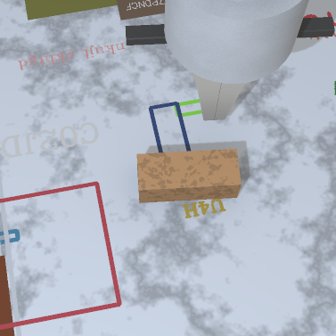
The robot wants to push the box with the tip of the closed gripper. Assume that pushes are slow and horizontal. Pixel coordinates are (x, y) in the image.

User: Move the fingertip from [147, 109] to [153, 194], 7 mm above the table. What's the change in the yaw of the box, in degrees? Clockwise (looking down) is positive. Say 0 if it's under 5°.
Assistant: -37
